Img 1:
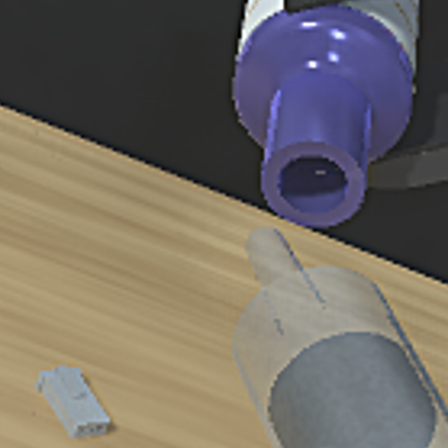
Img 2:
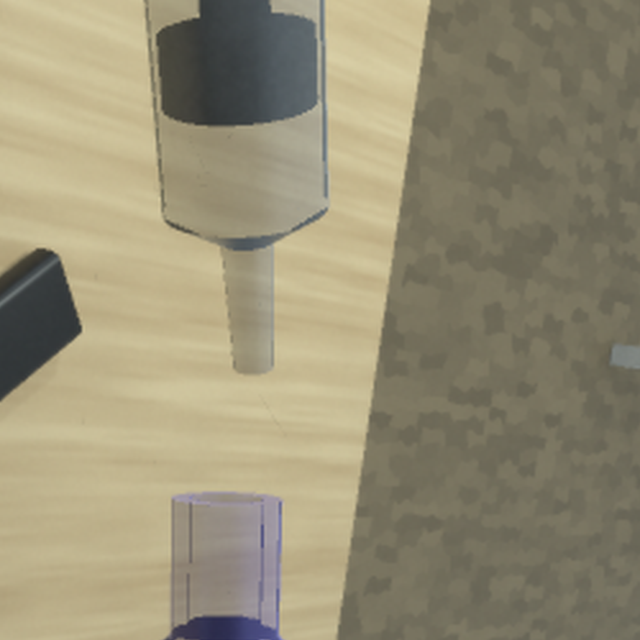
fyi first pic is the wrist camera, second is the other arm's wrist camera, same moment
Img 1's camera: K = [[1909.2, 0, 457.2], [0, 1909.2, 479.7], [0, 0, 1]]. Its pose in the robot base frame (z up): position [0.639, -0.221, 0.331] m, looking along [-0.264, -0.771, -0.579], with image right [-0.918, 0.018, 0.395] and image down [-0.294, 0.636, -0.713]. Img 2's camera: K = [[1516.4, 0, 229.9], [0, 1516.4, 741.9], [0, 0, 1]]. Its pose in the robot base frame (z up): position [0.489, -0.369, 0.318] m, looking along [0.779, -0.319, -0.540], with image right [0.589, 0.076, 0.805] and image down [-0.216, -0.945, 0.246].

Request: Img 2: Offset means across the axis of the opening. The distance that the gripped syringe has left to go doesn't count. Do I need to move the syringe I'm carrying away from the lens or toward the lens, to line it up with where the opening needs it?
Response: I need to move it toward the lens.
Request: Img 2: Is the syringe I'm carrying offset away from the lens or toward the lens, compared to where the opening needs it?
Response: It's offset away from the lens.
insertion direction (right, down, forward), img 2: [-0.02, 0.96, 0.28]
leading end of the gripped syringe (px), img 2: [253, 367]
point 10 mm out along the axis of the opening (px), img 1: [306, 242]
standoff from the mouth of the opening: 12.4 mm
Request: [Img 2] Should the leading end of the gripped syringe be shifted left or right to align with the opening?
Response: left
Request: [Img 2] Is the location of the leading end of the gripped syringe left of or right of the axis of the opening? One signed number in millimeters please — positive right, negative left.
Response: 2.4
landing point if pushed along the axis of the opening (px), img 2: [251, 494]
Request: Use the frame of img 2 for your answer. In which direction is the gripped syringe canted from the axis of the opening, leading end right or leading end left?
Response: right
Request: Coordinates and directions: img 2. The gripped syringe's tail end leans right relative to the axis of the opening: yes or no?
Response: no
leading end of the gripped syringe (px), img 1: [263, 243]
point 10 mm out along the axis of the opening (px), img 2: [228, 393]
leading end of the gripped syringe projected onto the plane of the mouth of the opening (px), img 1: [274, 172]
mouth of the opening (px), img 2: [226, 498]
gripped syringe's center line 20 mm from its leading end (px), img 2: [242, 156]
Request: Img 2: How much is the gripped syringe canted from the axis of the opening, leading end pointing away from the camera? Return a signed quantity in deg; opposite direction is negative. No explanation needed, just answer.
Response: 21
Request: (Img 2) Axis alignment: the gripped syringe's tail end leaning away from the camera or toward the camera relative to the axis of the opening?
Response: toward
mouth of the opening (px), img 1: [313, 185]
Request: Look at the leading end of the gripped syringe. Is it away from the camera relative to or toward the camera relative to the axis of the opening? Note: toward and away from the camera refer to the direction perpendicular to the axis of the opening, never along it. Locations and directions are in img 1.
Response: toward
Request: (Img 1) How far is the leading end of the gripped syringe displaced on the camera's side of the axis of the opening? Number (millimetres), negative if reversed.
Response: 0.9
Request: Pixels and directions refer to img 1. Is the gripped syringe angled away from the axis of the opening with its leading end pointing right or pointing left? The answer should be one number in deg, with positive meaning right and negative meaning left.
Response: -21
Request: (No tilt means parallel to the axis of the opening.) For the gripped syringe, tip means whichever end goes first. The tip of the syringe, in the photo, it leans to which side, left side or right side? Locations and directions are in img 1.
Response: left
